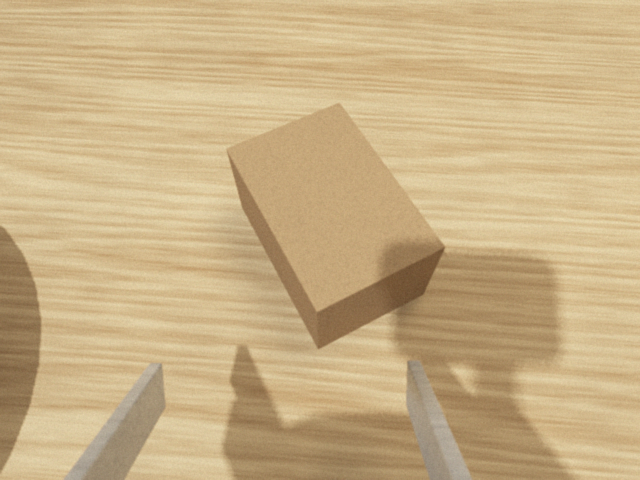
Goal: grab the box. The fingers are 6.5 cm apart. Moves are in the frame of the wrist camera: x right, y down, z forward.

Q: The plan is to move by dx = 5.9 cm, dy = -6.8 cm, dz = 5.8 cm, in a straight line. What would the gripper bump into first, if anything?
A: The box

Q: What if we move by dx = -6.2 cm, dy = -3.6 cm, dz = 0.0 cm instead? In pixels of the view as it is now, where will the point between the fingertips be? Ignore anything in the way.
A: (56, 249)

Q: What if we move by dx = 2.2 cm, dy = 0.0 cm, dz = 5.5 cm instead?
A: (352, 341)
